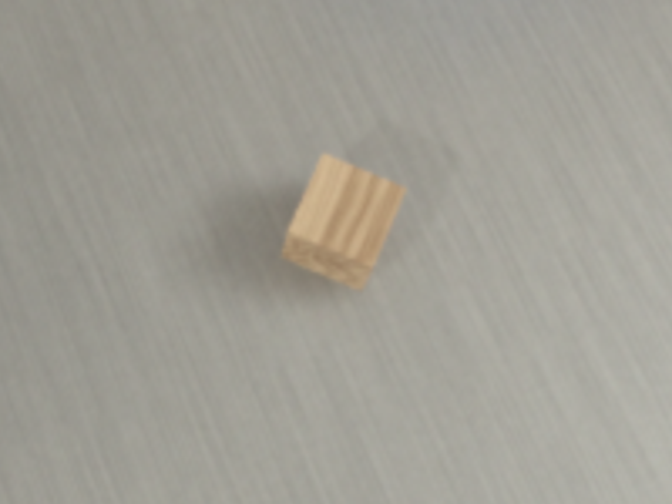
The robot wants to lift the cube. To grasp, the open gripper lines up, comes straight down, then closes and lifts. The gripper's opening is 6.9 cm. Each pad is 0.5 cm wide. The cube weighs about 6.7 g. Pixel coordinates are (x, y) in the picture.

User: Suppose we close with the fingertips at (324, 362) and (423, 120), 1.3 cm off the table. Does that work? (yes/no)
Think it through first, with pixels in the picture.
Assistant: Way in: clear.
The fingers overlap it by 0.9 cm from their tips.
Width at the pads: 2.1 cm
Once gripped, the pads press on it head-on.
Weight: about 6.7 g
Center of mass: (342, 223), 1.0 cm horizontally from the middle of where it's gripped
The pads can hold that.
Answer: yes
